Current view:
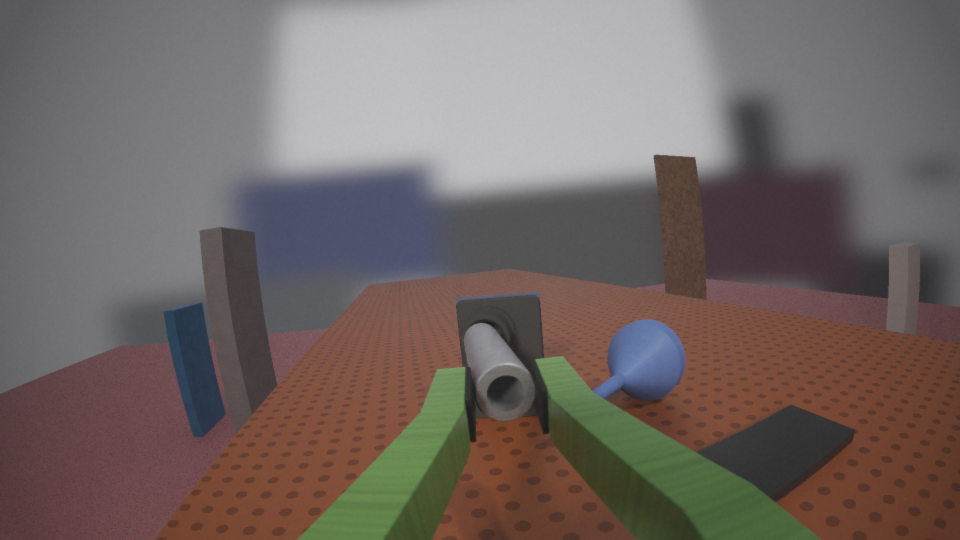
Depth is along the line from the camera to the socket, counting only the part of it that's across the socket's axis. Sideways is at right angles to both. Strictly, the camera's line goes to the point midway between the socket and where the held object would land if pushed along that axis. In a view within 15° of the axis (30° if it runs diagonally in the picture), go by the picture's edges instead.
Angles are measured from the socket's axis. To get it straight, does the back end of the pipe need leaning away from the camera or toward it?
Away from the camera
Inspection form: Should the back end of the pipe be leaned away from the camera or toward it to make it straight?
The back end should be leaned 10° away from the camera.
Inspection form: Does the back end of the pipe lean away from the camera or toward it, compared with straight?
The back end leans 10° toward the camera.
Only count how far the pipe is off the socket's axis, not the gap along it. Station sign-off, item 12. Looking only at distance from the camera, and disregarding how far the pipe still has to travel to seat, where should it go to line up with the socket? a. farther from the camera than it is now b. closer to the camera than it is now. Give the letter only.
a
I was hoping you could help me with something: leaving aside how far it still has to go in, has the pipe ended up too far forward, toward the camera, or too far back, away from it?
forward
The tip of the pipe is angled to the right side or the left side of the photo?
It is angled to the left side.
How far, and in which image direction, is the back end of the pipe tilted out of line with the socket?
9° to the right
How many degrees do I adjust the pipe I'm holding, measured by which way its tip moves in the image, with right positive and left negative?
9°
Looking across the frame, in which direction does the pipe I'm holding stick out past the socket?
To the left.
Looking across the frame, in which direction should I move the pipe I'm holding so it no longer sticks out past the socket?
To the right.
